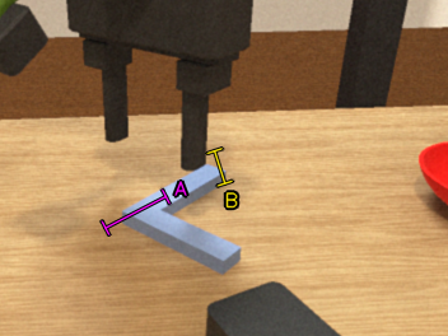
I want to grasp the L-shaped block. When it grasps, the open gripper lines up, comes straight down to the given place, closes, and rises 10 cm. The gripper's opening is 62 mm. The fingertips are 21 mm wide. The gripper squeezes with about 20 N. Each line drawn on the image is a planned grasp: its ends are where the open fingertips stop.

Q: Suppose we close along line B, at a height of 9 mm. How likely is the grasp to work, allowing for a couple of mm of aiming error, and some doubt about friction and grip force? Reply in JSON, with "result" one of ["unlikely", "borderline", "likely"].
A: {"result": "unlikely"}
